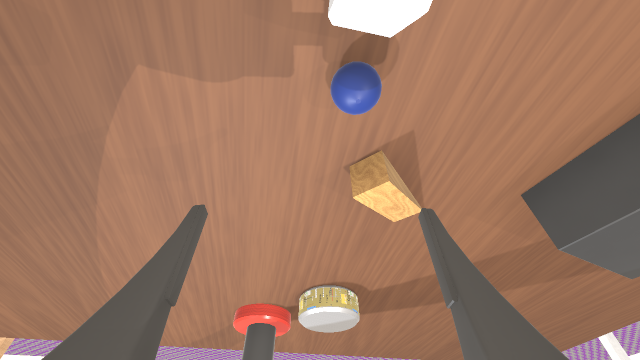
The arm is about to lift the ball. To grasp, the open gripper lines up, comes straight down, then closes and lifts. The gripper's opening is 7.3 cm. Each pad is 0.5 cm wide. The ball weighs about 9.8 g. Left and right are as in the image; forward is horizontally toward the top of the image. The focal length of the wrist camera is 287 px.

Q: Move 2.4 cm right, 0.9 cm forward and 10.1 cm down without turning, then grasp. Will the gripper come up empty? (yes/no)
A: yes
